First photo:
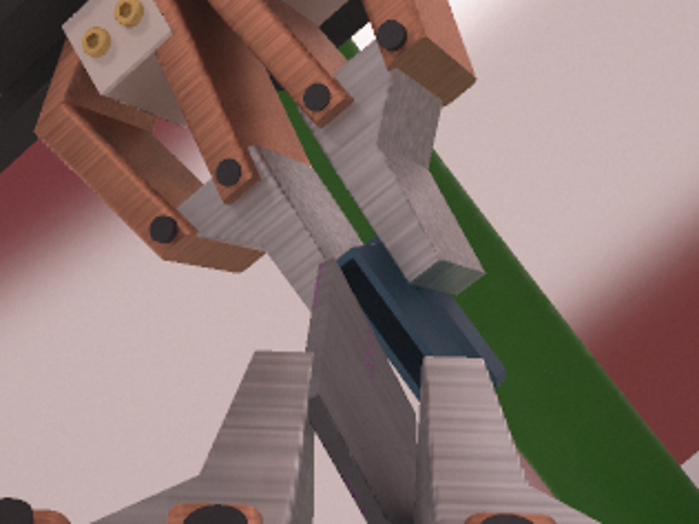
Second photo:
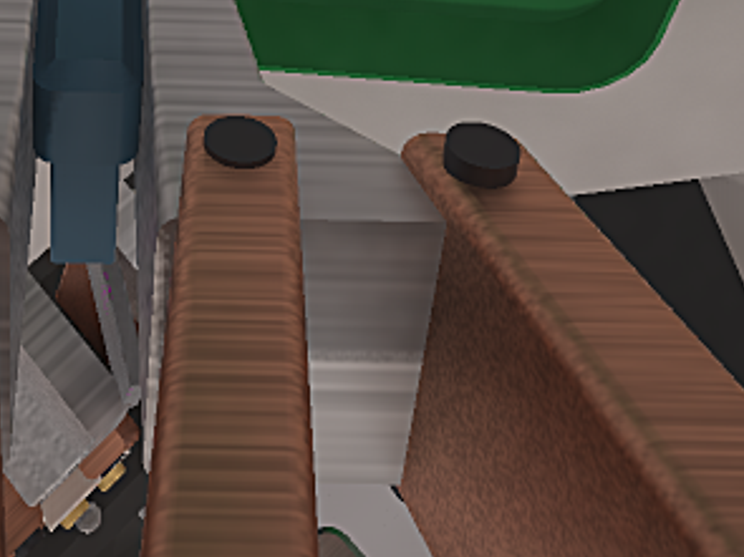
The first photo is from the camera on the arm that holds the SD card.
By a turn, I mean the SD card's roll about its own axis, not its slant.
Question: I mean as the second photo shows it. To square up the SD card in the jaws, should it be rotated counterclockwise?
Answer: Yes
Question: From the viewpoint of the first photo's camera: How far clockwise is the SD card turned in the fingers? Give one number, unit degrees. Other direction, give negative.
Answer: -27
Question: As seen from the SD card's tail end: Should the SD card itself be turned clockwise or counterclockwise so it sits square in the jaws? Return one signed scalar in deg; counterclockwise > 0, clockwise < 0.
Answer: -27
